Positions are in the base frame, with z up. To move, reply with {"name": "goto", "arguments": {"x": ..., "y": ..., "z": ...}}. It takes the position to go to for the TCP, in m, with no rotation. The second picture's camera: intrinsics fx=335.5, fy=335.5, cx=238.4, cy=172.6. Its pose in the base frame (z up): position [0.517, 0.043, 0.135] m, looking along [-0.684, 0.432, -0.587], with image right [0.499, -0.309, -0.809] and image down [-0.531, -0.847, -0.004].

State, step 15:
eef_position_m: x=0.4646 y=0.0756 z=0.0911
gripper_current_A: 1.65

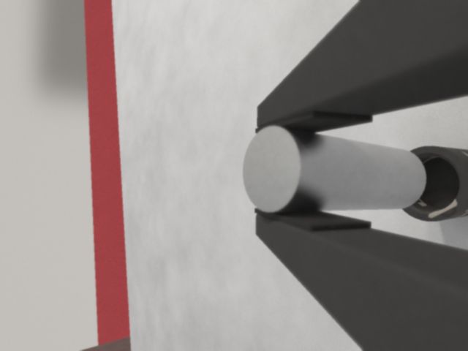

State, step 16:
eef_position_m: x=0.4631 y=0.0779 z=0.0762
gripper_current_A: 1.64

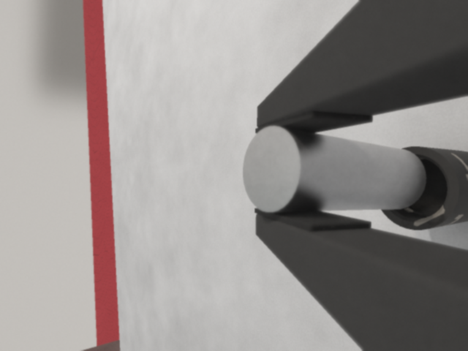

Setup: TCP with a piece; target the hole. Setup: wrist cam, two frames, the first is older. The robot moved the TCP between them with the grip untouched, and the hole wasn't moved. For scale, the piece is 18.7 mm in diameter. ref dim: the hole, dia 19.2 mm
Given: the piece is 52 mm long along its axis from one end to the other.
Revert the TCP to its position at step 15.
{"name": "goto", "arguments": {"x": 0.4646, "y": 0.0756, "z": 0.0911}}
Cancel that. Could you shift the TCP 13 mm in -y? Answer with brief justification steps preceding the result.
Now at x=0.4631 y=0.0779 z=0.0762
Move by x=0.0000 y=-0.0130 z=0.0000
x: 0.4631 + 0.0000 = 0.4631
y: 0.0779 - 0.0130 = 0.0649
z: 0.0762 + 0.0000 = 0.0762
Final answer: {"name": "goto", "arguments": {"x": 0.4631, "y": 0.0649, "z": 0.0762}}
